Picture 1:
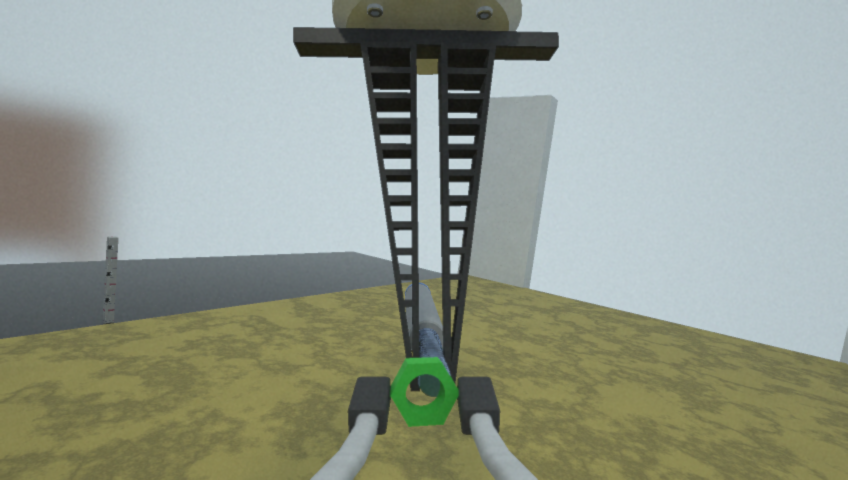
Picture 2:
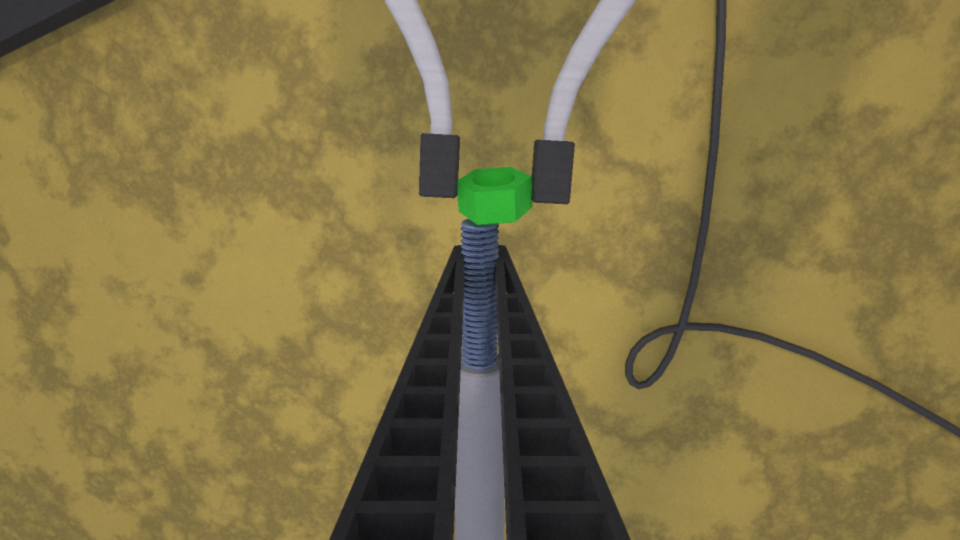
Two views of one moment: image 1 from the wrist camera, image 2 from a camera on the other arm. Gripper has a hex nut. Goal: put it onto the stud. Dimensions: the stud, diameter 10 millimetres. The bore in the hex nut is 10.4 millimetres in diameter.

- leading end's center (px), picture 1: [421, 386]
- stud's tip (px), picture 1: [434, 381]
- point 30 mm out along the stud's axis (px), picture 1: [445, 436]
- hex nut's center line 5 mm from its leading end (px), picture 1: [424, 390]
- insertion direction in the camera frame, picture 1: [-0.05, -0.07, 1.00]
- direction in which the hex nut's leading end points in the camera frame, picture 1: [-0.12, 0.10, 0.99]
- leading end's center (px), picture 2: [495, 210]
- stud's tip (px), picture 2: [479, 222]
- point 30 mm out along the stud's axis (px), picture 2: [479, 98]
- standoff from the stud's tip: 2.9 mm
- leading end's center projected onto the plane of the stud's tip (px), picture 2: [495, 222]
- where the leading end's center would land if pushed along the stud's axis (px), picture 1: [421, 382]

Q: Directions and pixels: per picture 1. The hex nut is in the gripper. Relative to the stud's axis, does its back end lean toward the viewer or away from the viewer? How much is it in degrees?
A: toward, 9°

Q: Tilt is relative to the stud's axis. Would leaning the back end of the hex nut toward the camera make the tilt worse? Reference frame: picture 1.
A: Yes

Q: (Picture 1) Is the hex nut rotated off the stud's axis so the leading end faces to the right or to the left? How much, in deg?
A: left, 5°

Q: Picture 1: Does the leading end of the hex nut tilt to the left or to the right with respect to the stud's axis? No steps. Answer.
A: left
